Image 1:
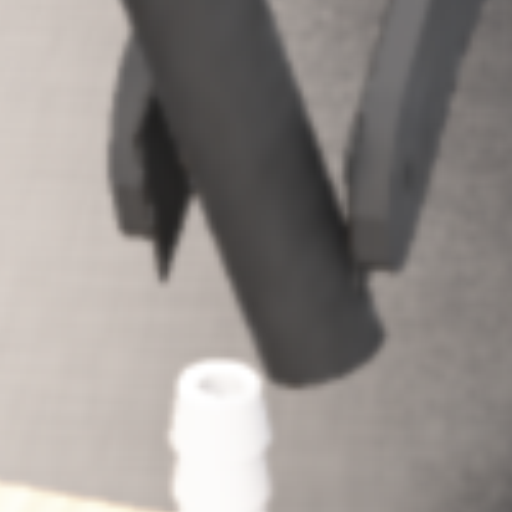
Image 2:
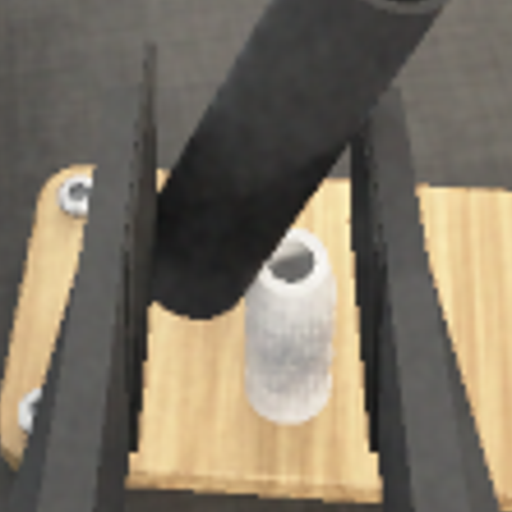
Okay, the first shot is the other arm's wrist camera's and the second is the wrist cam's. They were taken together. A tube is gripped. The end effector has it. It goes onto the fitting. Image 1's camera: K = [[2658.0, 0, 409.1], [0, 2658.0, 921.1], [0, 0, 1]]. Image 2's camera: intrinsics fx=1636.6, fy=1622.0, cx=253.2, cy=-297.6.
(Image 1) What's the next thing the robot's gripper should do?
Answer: Swing the tube's upper end 19° right and 5° towards the camera, pivoting on its bottom. Shift the tube 11.0 mm left. Then push it straight on.
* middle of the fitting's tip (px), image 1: x=219, y=384
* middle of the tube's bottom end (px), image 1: x=325, y=354
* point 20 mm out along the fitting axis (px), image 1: x=216, y=211
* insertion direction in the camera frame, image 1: [-0.03, 0.72, 0.69]
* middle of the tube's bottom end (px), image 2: x=190, y=262
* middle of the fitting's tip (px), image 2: x=291, y=261
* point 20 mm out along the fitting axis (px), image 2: x=293, y=154
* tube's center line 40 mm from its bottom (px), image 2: x=328, y=44
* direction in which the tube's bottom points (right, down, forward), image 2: [-0.34, 0.71, 0.62]
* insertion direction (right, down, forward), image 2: [0.00, 0.76, 0.65]
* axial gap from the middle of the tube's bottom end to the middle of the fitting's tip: 3.8 mm
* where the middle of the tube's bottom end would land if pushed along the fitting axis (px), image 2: x=191, y=281
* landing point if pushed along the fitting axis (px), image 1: x=325, y=386

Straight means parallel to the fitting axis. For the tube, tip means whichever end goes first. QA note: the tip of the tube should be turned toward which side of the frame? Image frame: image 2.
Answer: Right

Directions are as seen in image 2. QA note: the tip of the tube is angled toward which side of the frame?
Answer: Left
